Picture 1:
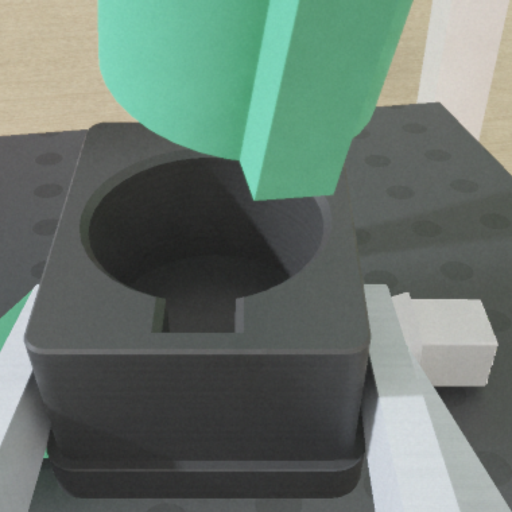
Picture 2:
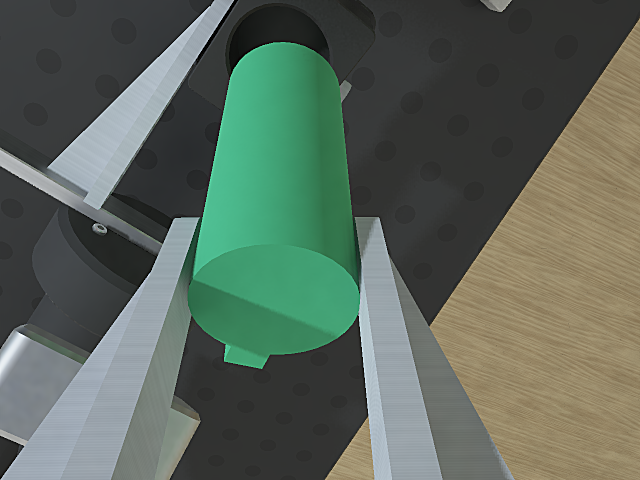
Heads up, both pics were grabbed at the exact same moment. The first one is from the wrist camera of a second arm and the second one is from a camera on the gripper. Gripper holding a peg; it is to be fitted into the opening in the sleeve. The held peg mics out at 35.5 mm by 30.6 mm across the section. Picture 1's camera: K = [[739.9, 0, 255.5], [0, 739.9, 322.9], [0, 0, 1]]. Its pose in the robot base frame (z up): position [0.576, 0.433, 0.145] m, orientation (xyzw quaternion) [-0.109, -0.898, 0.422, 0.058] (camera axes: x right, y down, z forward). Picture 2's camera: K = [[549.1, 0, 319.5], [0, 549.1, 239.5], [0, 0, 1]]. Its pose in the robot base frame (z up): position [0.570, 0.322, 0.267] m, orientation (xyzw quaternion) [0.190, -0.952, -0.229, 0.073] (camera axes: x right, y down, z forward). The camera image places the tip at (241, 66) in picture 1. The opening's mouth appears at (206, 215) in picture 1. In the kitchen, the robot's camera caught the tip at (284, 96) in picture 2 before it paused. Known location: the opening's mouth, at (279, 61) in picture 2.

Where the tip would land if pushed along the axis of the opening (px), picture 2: (289, 75)

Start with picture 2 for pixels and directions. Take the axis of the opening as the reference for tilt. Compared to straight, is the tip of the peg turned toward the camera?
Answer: Yes

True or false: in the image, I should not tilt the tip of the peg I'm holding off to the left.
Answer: True

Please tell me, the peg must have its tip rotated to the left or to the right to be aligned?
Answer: To the right.
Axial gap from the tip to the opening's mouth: 21 mm

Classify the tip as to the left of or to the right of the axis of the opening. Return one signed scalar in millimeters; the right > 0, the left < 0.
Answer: 4

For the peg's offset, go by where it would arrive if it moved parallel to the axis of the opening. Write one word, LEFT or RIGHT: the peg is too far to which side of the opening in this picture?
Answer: RIGHT
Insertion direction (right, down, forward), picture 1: [0.00, 0.70, 0.71]

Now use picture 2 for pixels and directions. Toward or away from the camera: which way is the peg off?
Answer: Away from the camera

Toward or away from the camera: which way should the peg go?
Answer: Toward the camera
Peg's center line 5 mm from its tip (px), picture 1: (248, 24)
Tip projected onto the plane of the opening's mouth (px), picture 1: (243, 222)
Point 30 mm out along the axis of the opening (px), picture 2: (269, 90)

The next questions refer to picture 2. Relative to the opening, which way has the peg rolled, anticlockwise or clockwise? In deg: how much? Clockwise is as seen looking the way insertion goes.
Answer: 16° anticlockwise

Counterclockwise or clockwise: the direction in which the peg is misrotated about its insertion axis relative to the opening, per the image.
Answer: counterclockwise
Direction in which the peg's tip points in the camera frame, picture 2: [-0.02, -0.70, 0.72]
